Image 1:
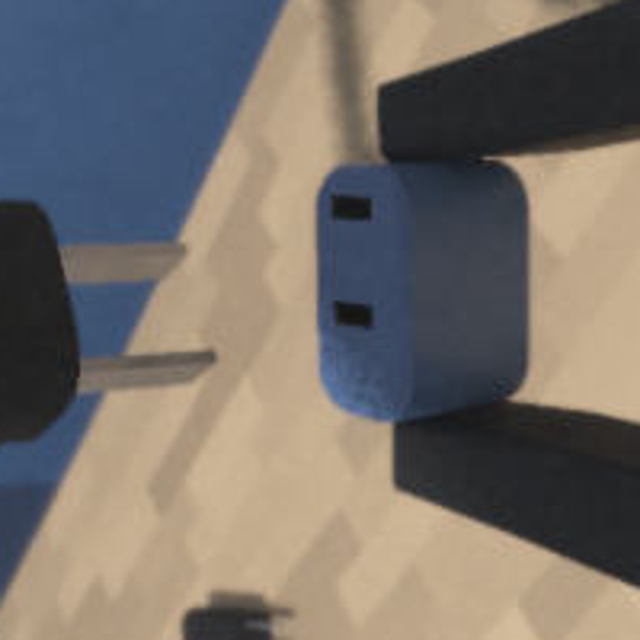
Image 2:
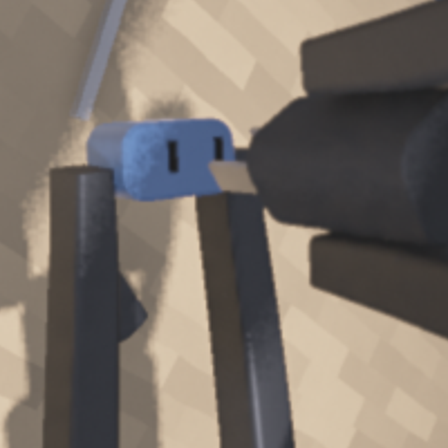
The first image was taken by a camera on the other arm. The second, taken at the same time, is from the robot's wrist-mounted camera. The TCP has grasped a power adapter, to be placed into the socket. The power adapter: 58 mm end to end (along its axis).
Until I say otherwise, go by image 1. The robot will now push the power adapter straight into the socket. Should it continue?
Not yet. Swing the power adapter's rear end 2 deg down in the image, pivoting on its tip. Roll it 30 deg clockwise, as seen from its rear end. Shift the power adapter 4 mm up in the image and 1 mm towards the camera. Then push it straight in.
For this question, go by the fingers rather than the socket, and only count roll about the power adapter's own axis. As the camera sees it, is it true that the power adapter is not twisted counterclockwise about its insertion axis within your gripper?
No
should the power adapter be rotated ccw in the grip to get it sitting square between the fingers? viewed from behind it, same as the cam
no
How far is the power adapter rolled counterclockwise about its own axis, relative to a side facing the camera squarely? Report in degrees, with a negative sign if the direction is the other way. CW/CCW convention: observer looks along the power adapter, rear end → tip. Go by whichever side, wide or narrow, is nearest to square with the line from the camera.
23
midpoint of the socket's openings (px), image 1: (352, 261)
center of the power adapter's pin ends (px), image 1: (191, 313)
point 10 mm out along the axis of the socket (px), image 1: (283, 268)
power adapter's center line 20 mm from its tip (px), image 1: (22, 322)
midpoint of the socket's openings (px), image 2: (196, 154)
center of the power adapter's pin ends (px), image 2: (236, 157)
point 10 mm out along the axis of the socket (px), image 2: (220, 155)
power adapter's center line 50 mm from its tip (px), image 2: (419, 165)
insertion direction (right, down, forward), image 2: [-0.35, -0.03, 0.94]
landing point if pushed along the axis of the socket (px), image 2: (181, 154)
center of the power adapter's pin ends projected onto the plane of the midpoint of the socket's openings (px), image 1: (351, 295)
